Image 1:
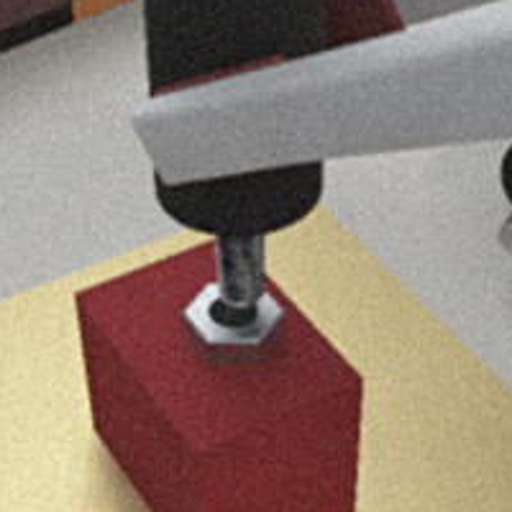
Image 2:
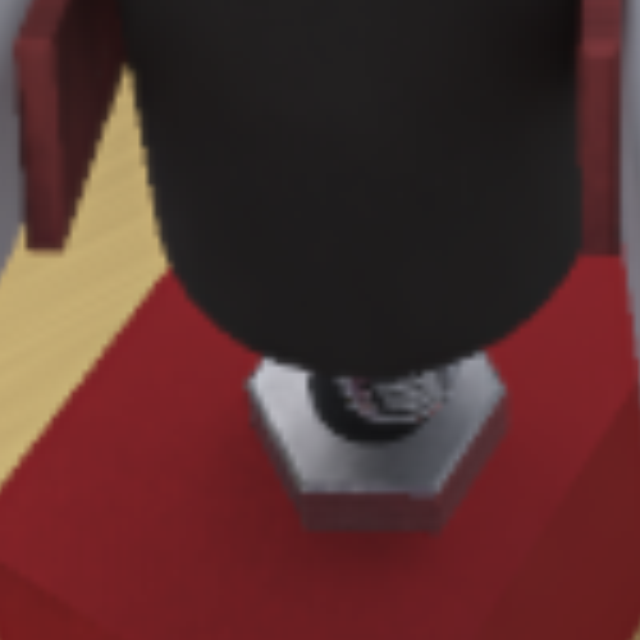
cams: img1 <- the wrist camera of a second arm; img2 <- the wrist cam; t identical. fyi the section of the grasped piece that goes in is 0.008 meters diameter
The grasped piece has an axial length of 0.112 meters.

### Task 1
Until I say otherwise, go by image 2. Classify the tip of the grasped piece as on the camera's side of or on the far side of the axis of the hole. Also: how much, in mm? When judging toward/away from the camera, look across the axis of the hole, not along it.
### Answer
camera's side, 1.0 mm
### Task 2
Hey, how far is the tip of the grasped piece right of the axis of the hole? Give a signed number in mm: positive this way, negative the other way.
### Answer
1.5
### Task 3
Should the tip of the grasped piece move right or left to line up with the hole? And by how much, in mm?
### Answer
left, 1.5 mm
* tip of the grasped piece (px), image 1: [241, 291]
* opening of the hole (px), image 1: [233, 310]
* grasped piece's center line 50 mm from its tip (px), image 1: [234, 21]
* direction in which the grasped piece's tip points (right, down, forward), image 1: [0.02, 0.70, 0.71]
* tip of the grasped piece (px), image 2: [397, 368]
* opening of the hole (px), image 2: [374, 382]
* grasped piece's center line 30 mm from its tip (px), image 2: [366, 97]
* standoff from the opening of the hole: 3.1 mm
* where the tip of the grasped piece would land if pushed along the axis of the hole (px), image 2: [400, 393]
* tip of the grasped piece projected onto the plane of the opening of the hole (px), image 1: [242, 306]
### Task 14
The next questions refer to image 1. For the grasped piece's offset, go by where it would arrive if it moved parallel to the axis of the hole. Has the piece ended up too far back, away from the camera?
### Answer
Yes
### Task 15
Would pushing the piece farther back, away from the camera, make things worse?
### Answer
Yes
